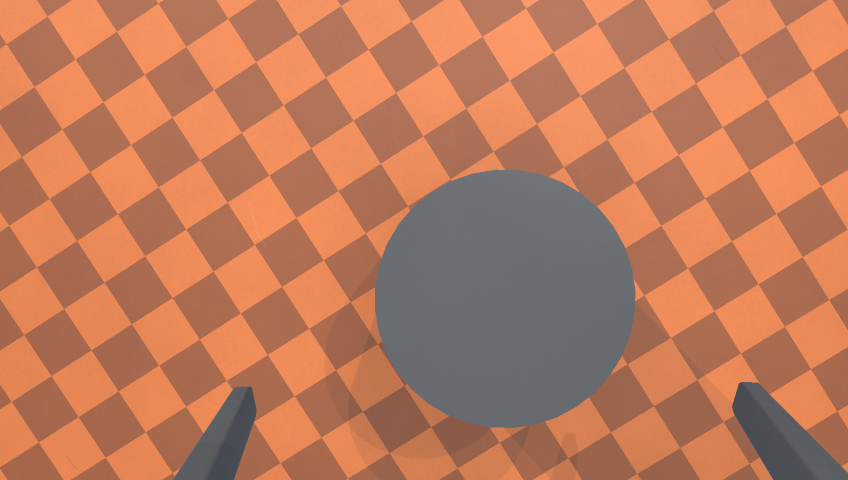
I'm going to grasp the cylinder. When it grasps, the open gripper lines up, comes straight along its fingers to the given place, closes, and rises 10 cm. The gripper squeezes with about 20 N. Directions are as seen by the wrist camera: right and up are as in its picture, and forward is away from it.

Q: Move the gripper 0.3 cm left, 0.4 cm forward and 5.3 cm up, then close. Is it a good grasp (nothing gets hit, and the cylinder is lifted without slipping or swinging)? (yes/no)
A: no

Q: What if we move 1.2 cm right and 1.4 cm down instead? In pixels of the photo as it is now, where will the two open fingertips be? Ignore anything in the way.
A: (317, 475) and (799, 472)
